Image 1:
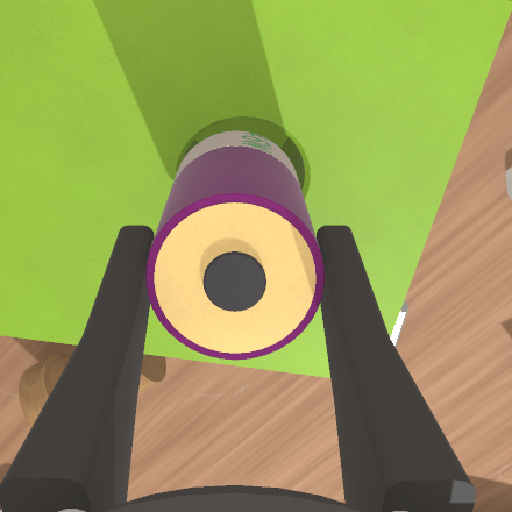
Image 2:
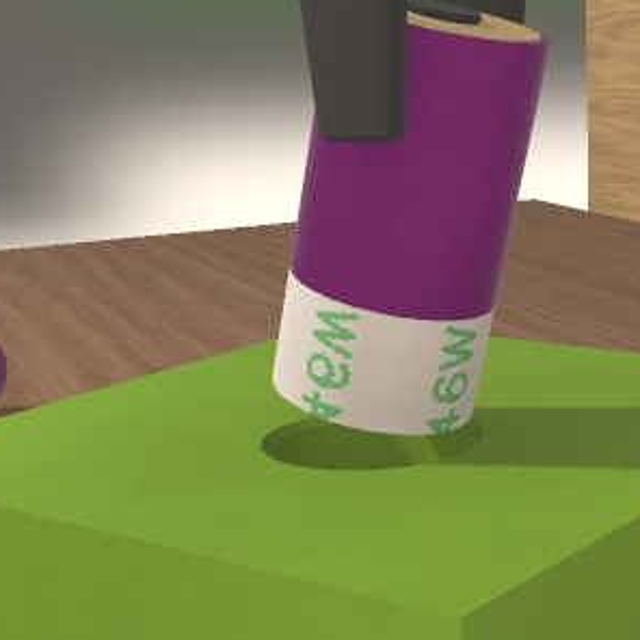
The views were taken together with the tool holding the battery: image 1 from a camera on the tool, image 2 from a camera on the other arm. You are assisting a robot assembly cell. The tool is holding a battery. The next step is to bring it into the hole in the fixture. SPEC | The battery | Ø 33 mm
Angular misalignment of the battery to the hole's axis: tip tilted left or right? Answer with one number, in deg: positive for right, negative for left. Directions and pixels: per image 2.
-13
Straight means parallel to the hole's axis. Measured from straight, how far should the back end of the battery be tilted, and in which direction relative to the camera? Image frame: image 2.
7°, away from the camera
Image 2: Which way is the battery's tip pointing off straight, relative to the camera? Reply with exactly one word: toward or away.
away
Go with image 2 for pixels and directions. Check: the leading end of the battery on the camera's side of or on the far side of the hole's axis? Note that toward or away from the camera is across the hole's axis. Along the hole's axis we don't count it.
Far side
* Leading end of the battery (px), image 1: x=236, y=192
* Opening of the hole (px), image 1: x=242, y=178
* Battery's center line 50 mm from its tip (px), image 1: x=235, y=259
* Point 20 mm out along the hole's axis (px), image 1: x=243, y=217
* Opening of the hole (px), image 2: x=372, y=437
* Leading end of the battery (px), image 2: x=372, y=395
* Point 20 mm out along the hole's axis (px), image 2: x=365, y=317
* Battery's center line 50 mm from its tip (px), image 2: x=429, y=90
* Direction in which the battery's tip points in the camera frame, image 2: [-0.19, 0.90, 0.39]
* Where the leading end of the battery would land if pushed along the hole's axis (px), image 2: x=374, y=434
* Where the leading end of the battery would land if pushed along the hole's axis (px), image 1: x=236, y=180
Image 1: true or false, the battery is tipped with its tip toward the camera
false
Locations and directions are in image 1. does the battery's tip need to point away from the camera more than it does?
no
